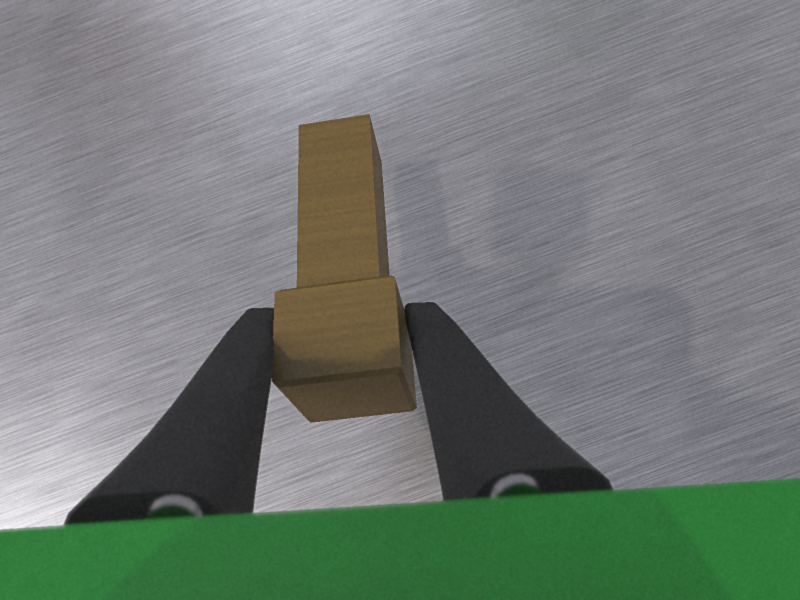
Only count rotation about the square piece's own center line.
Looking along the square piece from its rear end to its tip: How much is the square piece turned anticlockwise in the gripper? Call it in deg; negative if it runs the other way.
12

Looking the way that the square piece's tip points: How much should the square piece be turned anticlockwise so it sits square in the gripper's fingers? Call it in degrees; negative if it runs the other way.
-12
